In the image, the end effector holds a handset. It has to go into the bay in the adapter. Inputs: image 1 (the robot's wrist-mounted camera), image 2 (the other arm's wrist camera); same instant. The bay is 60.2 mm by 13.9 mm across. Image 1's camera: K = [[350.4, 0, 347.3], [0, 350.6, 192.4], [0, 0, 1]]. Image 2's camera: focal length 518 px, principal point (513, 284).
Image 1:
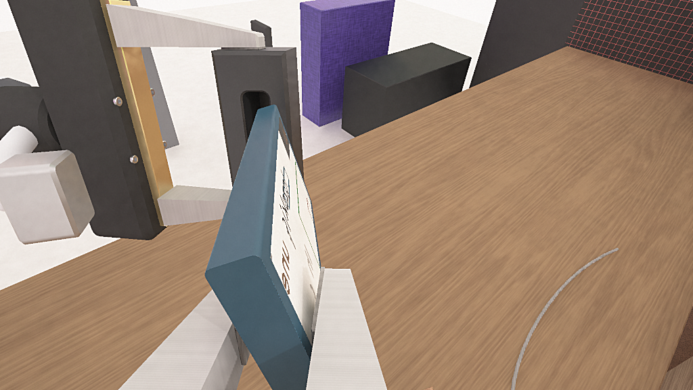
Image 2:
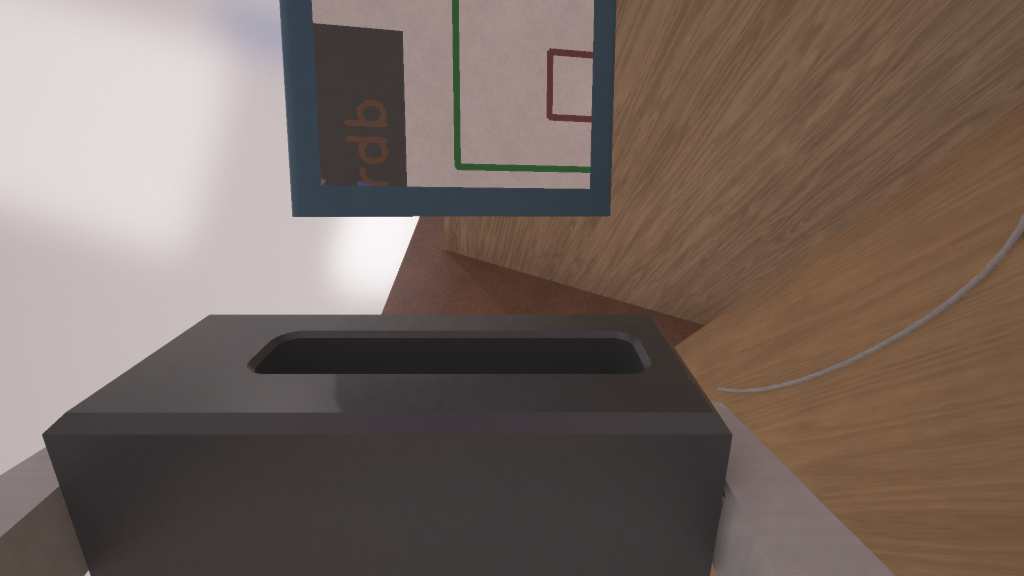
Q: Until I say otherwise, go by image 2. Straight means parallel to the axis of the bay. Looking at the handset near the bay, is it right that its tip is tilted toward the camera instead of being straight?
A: Yes

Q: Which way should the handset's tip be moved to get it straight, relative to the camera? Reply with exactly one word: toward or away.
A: away

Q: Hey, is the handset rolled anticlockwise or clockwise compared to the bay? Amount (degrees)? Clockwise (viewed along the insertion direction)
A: 15 deg anticlockwise

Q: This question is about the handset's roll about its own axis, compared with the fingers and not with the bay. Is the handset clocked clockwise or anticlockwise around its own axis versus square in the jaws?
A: anticlockwise

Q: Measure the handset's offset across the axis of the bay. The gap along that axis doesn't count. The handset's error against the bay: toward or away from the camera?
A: Away

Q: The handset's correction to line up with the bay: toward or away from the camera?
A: Toward

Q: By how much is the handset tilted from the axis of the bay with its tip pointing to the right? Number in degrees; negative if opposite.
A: -1

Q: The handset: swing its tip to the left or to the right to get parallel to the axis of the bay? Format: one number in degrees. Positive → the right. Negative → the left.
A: 1

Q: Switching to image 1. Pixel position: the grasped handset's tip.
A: (286, 160)

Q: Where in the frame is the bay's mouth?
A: (260, 148)

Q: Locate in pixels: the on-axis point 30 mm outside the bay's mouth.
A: (245, 168)

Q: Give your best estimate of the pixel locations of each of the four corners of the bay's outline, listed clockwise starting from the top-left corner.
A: (241, 92), (267, 92), (278, 197), (254, 197)

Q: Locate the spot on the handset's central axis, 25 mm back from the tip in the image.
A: (286, 180)

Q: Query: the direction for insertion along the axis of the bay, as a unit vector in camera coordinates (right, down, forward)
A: [0.02, -0.43, 0.90]

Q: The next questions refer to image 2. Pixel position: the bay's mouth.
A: (452, 350)

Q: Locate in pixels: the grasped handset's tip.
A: (460, 216)

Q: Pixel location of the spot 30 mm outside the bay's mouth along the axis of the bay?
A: (444, 160)

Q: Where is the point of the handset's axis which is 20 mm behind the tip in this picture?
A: (458, 101)

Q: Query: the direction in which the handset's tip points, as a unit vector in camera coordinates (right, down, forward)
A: [0.00, 0.99, 0.15]

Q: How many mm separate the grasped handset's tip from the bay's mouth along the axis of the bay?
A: 18 mm

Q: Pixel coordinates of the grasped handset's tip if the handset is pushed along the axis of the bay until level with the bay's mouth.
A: (463, 310)

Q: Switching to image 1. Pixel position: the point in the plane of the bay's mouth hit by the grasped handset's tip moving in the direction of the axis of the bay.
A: (292, 148)

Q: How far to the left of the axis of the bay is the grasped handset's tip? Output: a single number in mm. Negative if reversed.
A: -18

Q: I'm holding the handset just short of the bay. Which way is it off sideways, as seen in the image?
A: Right.
